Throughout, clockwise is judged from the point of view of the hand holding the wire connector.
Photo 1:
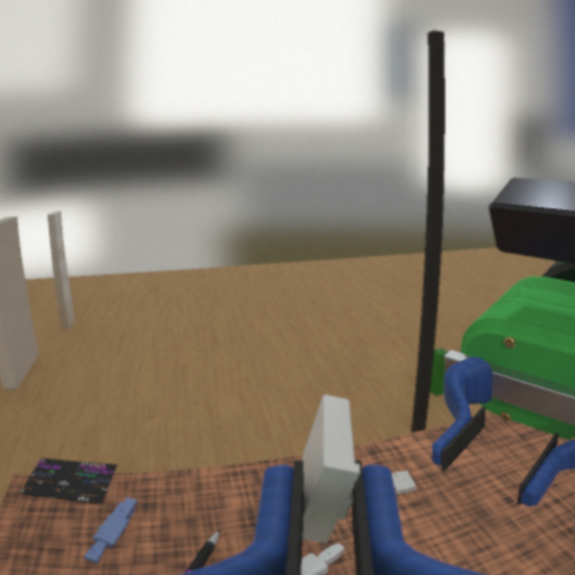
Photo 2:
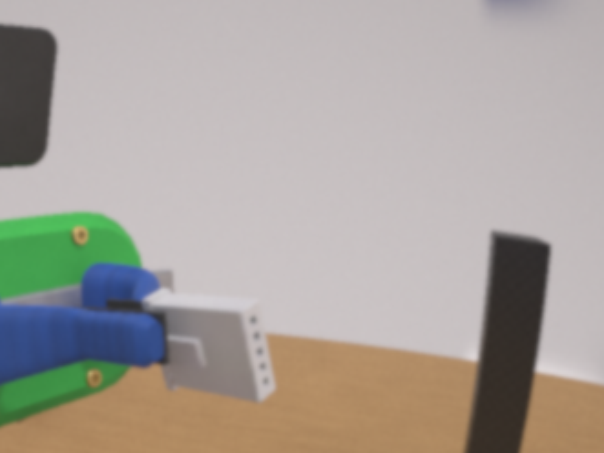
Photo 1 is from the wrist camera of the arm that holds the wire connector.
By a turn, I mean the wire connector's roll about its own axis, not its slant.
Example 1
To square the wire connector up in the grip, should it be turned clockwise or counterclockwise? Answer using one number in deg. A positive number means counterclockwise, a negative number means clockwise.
15
